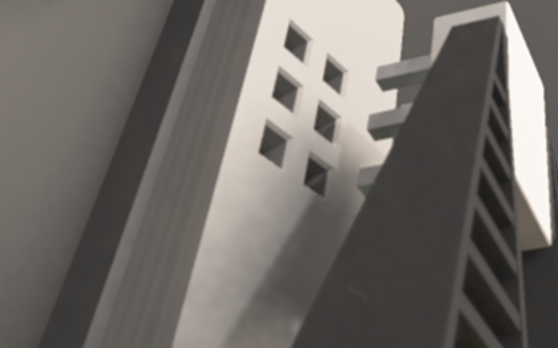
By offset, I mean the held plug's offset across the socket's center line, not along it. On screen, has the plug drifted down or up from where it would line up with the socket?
Down
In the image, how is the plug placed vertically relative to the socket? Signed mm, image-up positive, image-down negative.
-11.9 mm
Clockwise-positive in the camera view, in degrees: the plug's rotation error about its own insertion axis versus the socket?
5°
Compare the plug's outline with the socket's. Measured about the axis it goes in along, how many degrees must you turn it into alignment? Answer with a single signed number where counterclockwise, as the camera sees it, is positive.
+5 degrees
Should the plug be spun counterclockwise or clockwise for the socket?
Counterclockwise
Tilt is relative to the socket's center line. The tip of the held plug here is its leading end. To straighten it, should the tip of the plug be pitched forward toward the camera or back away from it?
The tip should be pitched back away from the camera.
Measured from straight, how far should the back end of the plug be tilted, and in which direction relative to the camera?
8°, toward the camera
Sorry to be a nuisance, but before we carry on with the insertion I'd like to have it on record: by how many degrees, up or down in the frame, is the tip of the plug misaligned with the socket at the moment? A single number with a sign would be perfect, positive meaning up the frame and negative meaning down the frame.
+7°
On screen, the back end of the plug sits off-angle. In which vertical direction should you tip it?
Up
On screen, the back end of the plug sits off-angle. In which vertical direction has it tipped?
Down
